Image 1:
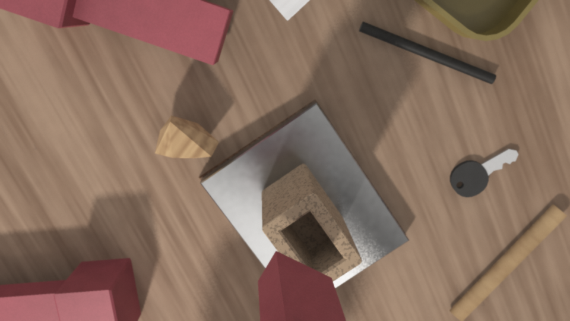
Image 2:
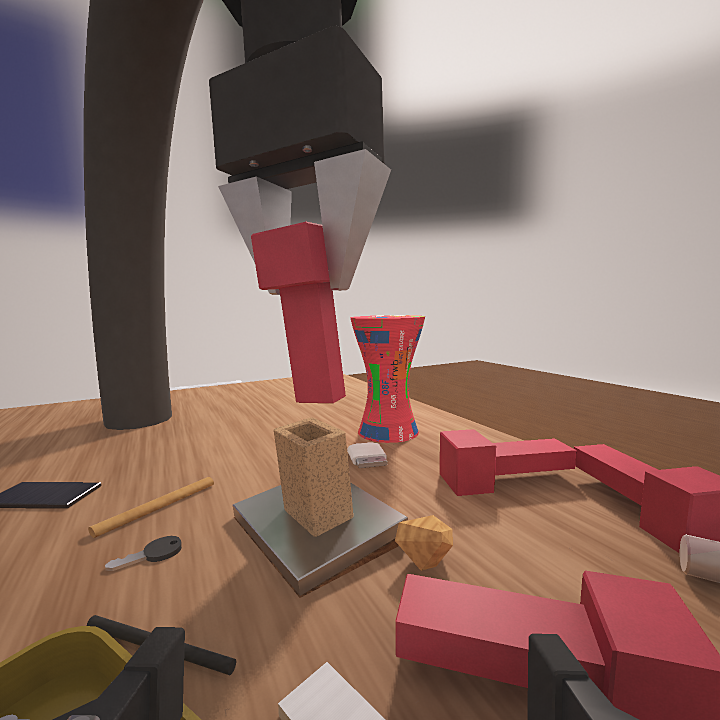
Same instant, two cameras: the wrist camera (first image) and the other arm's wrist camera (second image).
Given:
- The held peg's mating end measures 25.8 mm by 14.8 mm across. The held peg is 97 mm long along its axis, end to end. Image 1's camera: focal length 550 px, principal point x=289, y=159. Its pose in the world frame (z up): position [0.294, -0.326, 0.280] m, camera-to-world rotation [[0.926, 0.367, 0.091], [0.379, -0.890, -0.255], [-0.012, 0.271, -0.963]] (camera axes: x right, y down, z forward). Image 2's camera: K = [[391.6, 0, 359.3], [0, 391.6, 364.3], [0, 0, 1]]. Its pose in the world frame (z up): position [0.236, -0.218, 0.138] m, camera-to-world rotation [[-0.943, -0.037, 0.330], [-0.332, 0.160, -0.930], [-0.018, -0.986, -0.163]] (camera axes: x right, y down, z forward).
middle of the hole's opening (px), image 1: x=312, y=245
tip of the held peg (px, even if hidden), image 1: x=294, y=278
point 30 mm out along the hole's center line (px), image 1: x=320, y=275
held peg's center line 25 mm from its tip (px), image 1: x=301, y=311
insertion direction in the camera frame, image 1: [-0.05, -0.23, 0.97]
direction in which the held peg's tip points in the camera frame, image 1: [-0.08, -0.26, 0.96]
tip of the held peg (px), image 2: x=321, y=399
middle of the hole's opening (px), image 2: x=308, y=430
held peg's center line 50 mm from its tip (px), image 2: x=309, y=315
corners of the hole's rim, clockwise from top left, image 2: x=286, y=428, x=308, y=421, x=331, y=432, x=308, y=440
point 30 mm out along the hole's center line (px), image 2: x=302, y=380
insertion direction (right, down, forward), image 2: [0.08, 0.97, 0.21]
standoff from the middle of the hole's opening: 15.4 mm
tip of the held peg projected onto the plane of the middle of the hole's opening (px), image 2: x=323, y=424
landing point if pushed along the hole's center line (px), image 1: x=292, y=263

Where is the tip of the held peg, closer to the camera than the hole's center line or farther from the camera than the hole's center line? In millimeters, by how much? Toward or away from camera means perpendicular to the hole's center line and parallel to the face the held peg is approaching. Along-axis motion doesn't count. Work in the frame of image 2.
farther, 7.1 mm

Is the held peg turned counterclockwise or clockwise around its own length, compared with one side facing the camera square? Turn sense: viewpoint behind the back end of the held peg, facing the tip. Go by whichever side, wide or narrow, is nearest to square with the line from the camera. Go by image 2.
clockwise

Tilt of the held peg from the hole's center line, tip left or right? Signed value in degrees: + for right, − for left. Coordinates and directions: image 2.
+1

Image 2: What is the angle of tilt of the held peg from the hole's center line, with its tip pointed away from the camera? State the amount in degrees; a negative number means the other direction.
-2

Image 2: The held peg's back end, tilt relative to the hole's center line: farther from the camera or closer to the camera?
farther

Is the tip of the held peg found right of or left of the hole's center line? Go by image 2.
right

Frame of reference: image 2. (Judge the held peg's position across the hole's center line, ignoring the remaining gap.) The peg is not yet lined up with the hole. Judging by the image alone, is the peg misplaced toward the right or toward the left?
Toward the right

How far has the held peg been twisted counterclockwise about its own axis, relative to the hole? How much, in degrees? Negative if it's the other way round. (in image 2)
+26

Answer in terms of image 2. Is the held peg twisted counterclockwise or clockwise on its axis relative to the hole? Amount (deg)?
counterclockwise, 26 deg

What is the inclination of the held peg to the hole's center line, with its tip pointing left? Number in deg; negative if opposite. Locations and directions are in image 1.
+1
